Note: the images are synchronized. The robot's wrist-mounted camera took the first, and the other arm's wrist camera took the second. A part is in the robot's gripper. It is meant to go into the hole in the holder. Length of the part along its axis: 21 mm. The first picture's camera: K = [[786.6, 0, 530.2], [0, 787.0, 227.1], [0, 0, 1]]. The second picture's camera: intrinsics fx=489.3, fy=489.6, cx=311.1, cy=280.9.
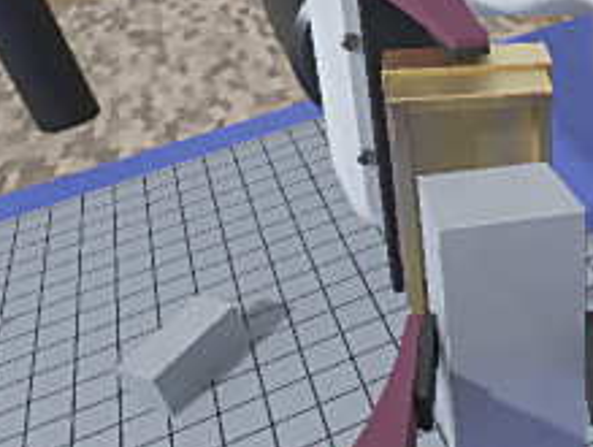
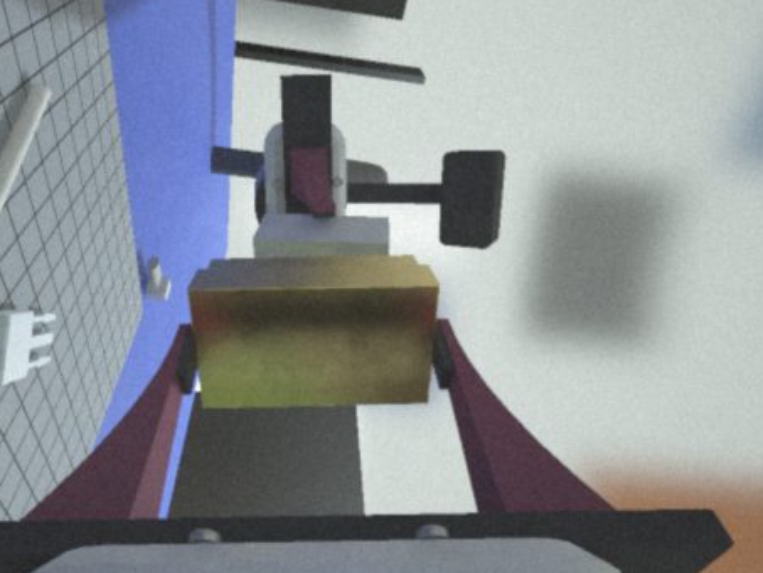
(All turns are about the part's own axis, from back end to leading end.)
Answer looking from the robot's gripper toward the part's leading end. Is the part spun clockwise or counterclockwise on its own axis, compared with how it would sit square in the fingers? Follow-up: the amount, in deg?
2 deg counterclockwise

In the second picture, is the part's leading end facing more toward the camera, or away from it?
Toward

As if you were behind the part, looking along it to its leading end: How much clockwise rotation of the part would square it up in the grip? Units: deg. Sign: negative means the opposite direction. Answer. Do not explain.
2

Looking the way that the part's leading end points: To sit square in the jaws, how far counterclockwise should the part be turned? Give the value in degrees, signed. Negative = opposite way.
-2

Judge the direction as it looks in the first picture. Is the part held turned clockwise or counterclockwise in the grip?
Counterclockwise
